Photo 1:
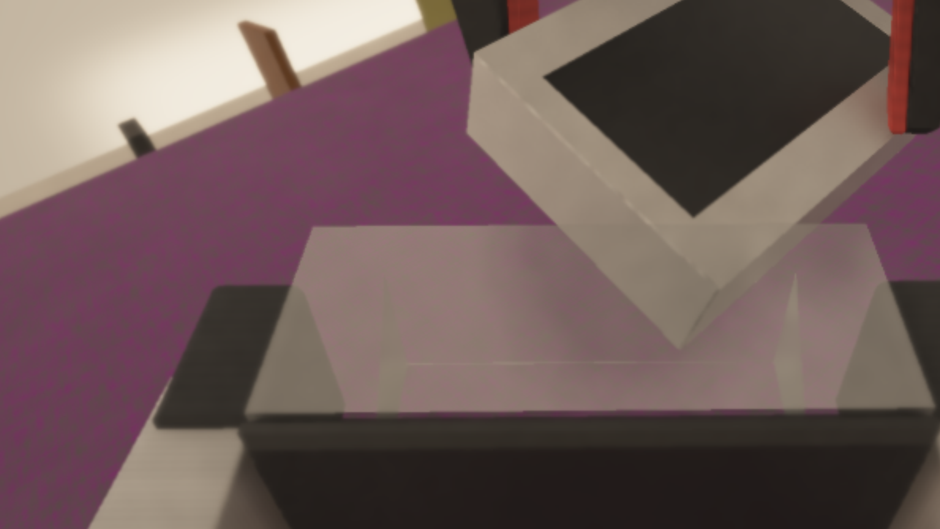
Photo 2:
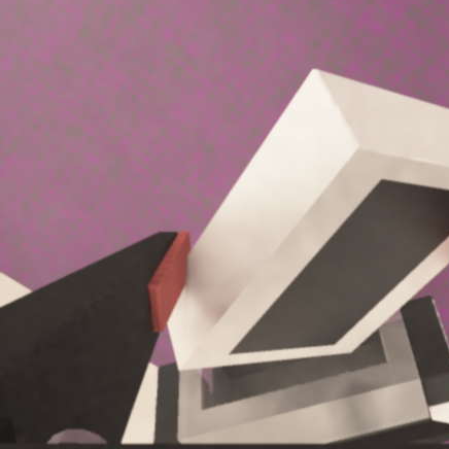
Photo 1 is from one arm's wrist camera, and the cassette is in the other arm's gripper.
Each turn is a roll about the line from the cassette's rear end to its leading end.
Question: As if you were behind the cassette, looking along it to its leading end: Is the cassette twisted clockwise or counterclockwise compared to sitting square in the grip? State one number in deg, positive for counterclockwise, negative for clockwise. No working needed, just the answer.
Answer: 25
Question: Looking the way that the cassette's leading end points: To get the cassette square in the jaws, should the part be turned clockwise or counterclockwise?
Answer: clockwise
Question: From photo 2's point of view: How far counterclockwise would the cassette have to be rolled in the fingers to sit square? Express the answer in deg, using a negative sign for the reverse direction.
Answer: -25
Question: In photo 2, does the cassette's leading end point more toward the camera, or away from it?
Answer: away
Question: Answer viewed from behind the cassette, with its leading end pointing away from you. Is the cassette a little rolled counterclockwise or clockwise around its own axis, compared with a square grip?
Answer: counterclockwise
